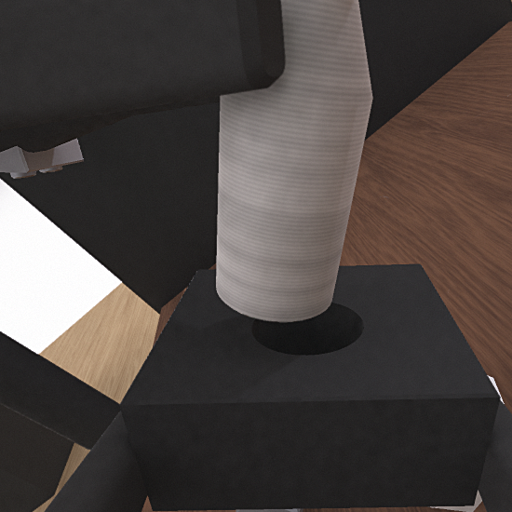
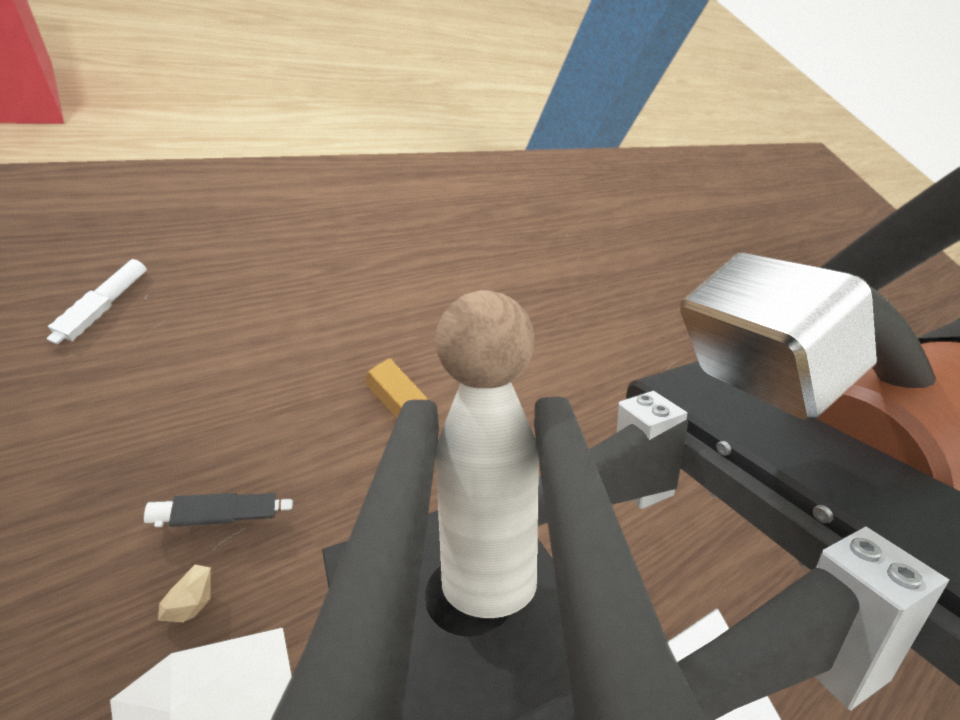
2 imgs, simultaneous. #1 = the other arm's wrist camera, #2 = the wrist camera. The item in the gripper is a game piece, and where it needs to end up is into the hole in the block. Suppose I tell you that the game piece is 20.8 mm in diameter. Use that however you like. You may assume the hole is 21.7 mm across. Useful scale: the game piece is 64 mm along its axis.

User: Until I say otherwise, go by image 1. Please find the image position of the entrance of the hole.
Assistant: [307, 324]

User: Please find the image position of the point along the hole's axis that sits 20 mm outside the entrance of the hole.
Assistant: [304, 222]

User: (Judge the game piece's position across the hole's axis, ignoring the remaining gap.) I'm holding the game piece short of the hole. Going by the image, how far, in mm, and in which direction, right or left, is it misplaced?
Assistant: 6 mm, left

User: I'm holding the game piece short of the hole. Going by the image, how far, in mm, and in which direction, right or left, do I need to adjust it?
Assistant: 6 mm, right

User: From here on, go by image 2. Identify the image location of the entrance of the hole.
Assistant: [470, 592]

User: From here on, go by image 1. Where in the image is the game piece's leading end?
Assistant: [274, 291]

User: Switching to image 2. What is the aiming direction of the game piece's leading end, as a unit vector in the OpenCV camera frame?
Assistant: [0.02, 0.96, 0.27]

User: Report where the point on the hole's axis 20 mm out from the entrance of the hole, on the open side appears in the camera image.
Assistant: [466, 529]

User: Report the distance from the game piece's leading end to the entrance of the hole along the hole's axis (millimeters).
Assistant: 8 mm

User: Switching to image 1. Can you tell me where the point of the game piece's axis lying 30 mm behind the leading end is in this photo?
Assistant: [295, 106]

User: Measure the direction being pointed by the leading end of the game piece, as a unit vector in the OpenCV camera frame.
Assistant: [-0.14, 0.81, 0.57]

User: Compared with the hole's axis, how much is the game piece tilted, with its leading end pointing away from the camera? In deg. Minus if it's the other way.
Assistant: 6

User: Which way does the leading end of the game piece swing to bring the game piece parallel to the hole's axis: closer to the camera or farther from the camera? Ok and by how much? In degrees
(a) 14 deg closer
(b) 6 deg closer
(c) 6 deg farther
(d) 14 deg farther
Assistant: b

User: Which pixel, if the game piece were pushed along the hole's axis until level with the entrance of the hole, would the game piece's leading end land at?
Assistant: [277, 331]

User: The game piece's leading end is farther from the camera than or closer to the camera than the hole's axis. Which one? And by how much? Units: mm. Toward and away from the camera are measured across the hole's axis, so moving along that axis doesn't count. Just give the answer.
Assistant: closer, 2 mm

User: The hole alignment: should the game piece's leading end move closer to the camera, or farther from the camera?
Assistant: farther

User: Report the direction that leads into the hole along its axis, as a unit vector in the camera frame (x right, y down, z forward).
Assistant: [0.03, 0.86, 0.51]

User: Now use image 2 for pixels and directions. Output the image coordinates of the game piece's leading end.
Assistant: [489, 582]

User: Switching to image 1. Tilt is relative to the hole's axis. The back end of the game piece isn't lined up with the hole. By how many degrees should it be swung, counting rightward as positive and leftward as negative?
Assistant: -9°

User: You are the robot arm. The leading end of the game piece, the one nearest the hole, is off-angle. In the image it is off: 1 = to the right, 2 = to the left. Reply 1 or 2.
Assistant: 2

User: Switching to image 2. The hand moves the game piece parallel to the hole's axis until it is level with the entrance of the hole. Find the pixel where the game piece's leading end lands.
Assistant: [490, 607]

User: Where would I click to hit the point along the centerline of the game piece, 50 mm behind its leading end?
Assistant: [485, 364]

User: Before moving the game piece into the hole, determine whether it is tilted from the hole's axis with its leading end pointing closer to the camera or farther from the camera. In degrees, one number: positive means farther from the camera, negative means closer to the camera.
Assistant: -11

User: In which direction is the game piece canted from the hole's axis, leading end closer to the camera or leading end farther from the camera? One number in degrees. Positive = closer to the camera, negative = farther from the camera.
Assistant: 11
